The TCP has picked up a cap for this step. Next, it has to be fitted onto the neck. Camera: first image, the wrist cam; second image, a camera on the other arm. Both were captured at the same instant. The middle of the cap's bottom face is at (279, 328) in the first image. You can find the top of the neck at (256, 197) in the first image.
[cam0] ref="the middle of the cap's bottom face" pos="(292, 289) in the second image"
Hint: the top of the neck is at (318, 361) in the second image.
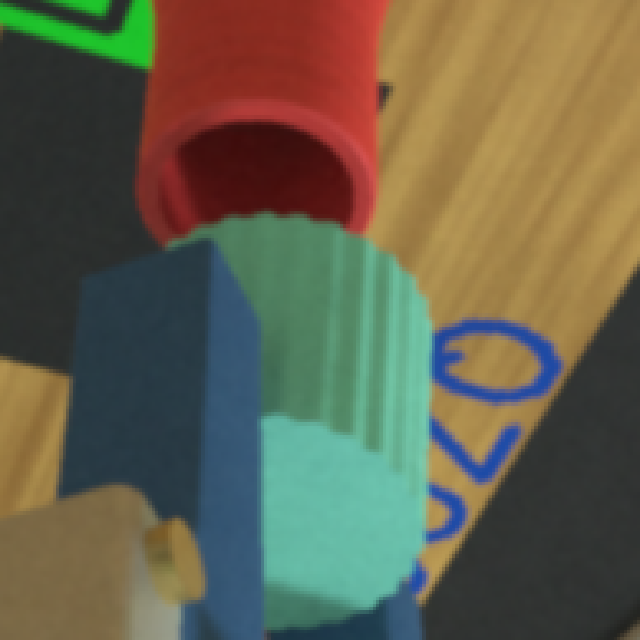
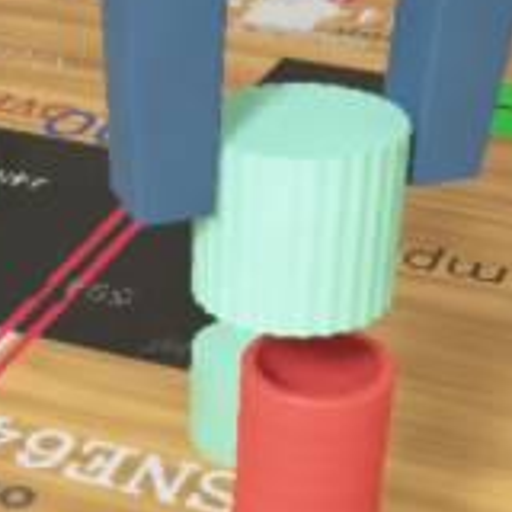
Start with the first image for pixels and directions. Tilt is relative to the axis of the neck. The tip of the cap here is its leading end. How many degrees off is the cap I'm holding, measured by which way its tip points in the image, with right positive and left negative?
2.3°

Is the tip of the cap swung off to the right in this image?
Yes.

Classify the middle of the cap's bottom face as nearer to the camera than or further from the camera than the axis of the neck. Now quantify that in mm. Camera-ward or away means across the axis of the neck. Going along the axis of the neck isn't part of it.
4.0 mm further

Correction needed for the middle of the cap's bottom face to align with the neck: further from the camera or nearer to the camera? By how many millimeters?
4.0 mm nearer

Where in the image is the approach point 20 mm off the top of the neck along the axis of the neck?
(246, 365)

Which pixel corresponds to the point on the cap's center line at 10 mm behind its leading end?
(270, 417)

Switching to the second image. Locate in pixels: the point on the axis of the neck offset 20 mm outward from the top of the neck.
(330, 217)

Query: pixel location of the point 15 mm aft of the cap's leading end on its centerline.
(299, 172)

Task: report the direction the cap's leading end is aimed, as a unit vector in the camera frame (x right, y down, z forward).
[0.00, 0.80, 0.60]

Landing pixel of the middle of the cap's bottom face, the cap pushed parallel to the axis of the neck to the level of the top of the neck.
(286, 369)

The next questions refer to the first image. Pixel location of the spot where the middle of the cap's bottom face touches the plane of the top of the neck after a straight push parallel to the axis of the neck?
(284, 234)
